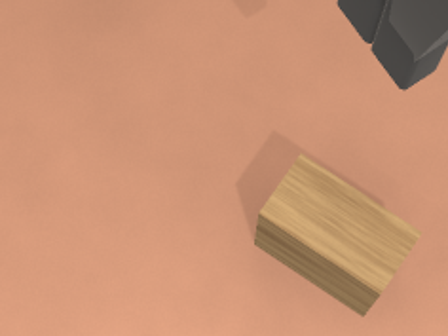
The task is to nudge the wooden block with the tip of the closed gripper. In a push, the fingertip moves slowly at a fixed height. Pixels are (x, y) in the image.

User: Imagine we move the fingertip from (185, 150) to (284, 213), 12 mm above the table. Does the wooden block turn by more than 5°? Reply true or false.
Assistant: false
